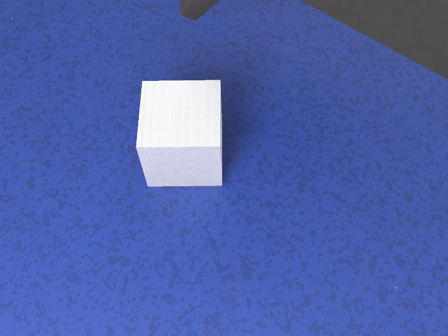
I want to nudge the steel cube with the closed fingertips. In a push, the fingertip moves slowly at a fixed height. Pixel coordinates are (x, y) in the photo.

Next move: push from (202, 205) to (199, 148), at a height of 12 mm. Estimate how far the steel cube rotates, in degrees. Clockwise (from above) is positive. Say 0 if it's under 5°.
-42
